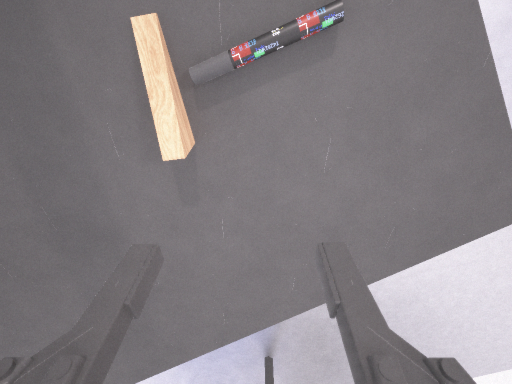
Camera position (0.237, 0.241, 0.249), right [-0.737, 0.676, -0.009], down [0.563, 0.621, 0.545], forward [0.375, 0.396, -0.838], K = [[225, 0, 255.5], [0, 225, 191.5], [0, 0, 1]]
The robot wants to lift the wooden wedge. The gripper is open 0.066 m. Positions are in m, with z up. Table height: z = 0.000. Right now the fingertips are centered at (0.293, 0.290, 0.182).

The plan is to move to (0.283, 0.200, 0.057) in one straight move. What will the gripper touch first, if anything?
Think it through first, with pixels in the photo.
Path of the gripper's tip: (238, 251) to (173, 48)
Height above the table: 0.182 m to 0.057 m
Nothing is in the way.
Answer: Nothing
